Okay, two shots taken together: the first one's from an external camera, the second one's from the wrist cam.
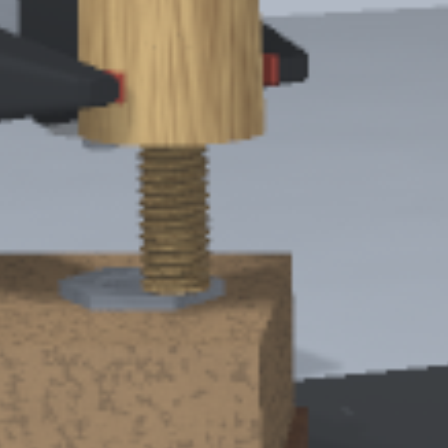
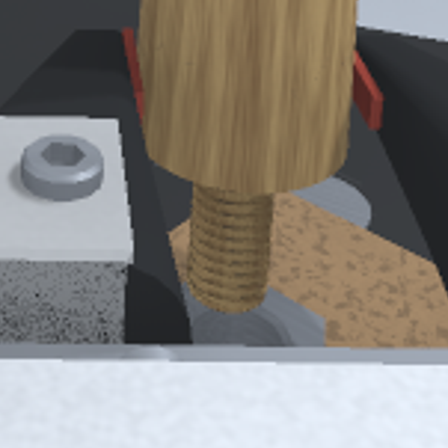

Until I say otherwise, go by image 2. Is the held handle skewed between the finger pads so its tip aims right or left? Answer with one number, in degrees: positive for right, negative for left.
0

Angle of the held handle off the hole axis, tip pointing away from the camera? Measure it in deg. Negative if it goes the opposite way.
0

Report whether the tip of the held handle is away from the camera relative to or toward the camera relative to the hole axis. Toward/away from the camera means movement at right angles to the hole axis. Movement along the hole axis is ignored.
away

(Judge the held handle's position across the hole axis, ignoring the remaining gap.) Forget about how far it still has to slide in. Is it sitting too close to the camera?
No
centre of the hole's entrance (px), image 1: (141, 280)
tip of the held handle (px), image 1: (176, 288)
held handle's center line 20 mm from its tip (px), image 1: (172, 143)
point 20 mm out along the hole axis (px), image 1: (137, 137)
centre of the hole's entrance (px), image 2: (236, 335)
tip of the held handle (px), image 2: (226, 287)
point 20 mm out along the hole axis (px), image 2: (248, 182)
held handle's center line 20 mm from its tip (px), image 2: (237, 142)
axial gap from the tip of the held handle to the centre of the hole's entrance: 0 mm
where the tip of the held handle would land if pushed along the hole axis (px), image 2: (226, 288)
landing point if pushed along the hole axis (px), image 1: (176, 289)
